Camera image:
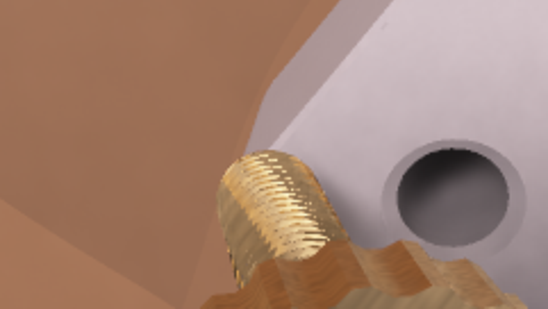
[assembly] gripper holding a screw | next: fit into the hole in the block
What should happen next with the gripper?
Swing the screw's back end 12.7° left and 5.0° to the far side, pivoting on its tip. Move the screw 17.3 mm right. Then slide it straight in.
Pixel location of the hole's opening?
(453, 204)
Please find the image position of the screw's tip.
(268, 197)
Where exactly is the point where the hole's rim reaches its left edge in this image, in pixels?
(397, 202)
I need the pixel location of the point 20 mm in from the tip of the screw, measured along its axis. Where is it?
(301, 280)
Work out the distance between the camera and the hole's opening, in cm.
11.1 cm
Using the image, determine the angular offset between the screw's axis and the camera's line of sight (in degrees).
20.5°
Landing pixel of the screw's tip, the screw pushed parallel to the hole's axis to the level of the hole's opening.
(270, 188)
